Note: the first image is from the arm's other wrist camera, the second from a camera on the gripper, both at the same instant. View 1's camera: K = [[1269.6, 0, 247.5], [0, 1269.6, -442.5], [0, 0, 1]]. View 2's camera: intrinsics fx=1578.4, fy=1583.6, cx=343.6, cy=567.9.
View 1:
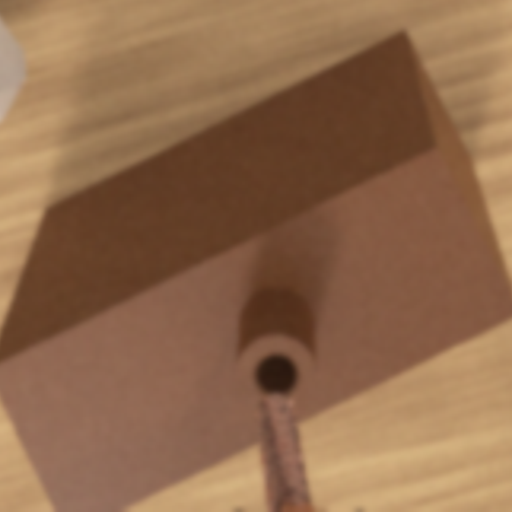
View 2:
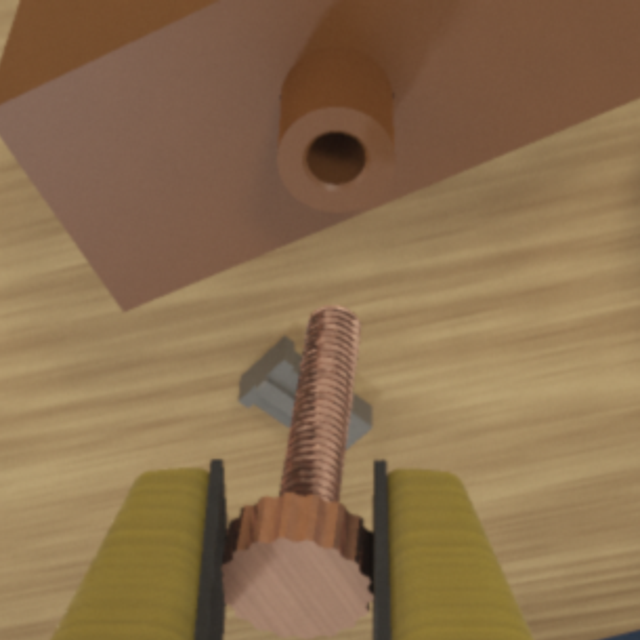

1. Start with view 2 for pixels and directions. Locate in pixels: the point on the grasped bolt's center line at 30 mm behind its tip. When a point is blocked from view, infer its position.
(296, 581)
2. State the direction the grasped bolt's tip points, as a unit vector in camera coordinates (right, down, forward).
[0.09, -0.76, 0.65]
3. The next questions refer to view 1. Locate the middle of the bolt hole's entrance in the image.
(276, 376)
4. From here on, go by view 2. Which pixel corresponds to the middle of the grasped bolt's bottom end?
(334, 324)
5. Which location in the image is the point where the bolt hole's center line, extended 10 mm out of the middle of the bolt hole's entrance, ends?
(335, 219)
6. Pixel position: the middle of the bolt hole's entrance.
(336, 161)
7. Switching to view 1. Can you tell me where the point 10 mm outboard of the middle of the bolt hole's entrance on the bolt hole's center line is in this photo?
(276, 425)
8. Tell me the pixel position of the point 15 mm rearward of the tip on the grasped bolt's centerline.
(287, 492)
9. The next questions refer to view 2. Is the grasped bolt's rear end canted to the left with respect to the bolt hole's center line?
yes
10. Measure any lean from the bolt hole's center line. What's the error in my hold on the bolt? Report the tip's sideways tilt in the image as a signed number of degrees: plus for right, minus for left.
5.1°
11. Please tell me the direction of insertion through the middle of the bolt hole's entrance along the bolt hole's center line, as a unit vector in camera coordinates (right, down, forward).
[0.00, -0.71, 0.71]
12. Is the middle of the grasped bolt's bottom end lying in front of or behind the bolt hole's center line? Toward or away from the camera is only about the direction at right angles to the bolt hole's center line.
behind
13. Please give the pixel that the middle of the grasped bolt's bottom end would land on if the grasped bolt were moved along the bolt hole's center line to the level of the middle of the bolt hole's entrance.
(335, 218)
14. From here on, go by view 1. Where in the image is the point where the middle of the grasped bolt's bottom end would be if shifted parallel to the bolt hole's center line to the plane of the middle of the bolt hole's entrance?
(276, 330)
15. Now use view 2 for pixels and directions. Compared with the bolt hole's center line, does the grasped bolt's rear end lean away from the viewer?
yes
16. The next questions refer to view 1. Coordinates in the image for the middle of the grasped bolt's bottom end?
(275, 413)
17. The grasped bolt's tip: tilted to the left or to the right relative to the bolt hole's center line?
left
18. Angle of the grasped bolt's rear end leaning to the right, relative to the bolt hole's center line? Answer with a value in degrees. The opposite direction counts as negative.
5.1
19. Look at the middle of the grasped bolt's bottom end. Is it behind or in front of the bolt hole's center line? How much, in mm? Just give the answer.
in front, 6.3 mm
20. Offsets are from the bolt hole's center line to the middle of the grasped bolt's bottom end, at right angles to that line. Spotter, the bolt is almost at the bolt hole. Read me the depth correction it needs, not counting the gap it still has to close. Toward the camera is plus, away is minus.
-6.3 mm
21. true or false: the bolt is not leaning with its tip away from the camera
false
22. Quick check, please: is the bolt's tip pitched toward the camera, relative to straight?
No
